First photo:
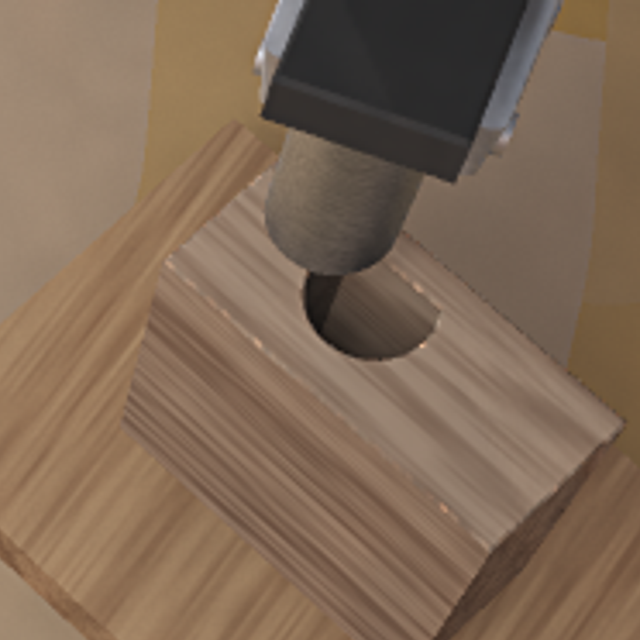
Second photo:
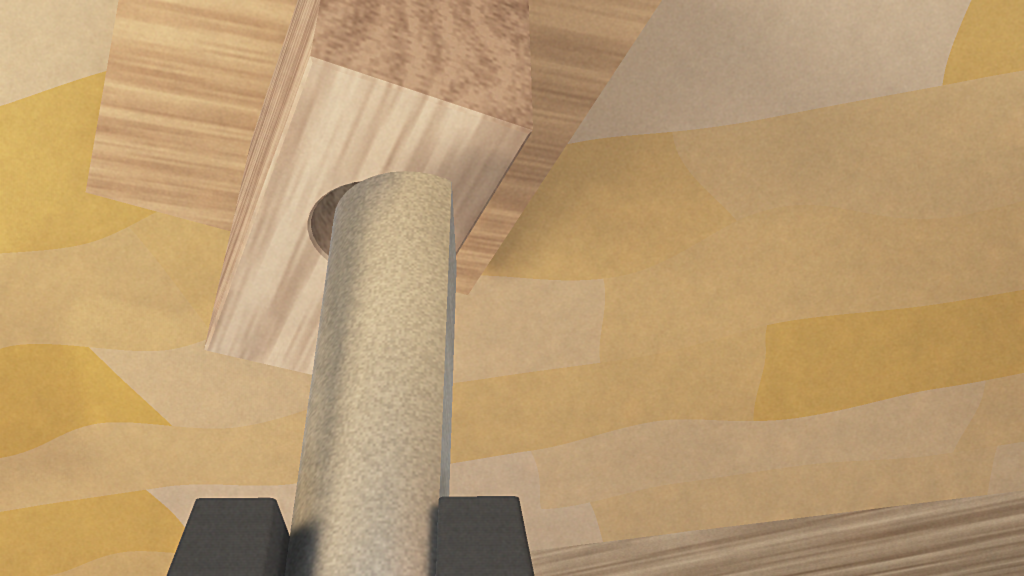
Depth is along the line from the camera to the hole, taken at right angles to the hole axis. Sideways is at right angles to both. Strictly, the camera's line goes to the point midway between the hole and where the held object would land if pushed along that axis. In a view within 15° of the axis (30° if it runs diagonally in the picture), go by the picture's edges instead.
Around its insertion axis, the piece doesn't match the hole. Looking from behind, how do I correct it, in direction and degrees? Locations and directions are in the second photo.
Clockwise by 24°

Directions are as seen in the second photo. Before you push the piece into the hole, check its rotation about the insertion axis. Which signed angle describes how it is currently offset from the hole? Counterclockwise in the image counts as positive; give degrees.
+24°

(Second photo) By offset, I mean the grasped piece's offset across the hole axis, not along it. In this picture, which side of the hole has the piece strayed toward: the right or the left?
It has strayed toward the right.

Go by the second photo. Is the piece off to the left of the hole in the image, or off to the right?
It's off to the right.

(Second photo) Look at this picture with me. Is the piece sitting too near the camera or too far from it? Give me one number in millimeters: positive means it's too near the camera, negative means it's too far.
+9.8 mm

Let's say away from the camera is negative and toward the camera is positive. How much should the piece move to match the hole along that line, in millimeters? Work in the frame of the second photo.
-9.8 mm

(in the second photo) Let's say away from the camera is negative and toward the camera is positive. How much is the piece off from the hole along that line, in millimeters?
+9.8 mm
